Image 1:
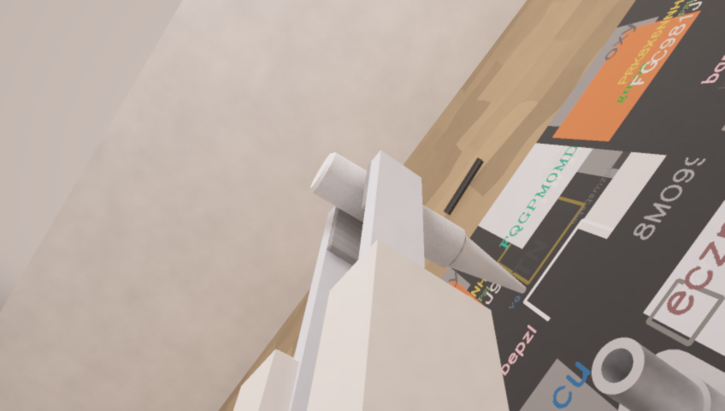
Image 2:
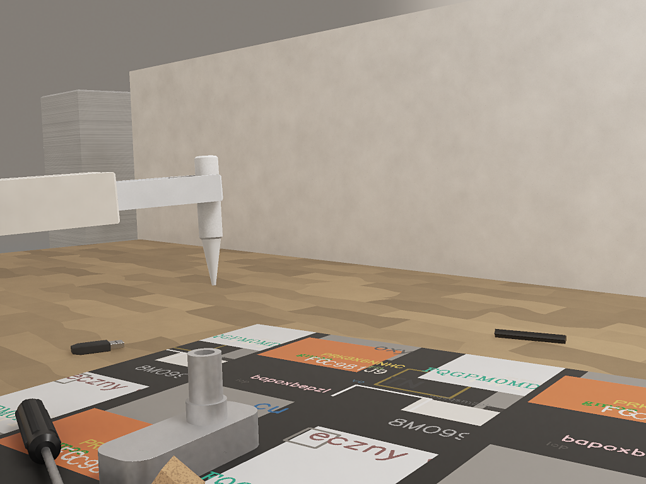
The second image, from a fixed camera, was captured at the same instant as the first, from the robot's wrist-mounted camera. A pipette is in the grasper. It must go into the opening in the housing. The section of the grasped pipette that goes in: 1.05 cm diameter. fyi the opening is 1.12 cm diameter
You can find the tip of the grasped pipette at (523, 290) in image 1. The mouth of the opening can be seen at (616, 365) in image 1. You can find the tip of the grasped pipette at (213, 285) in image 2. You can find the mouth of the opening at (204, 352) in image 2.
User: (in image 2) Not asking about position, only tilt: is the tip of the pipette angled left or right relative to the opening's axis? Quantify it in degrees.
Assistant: Right, 1°
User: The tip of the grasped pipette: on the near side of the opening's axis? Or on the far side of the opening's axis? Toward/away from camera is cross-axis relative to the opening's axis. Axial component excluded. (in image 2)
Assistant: Far side
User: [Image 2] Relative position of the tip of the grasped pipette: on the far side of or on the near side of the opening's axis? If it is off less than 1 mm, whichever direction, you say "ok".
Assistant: Far side
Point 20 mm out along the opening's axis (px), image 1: (568, 332)
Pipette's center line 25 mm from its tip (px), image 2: (211, 238)
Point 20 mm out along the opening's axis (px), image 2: (202, 315)
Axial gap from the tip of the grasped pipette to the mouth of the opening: 35.9 mm
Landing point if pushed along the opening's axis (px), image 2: (216, 350)
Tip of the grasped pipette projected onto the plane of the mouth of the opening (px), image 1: (608, 348)
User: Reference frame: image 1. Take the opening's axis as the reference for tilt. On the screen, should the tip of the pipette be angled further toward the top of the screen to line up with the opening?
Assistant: No
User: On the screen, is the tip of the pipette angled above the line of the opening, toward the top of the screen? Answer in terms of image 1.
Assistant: Yes
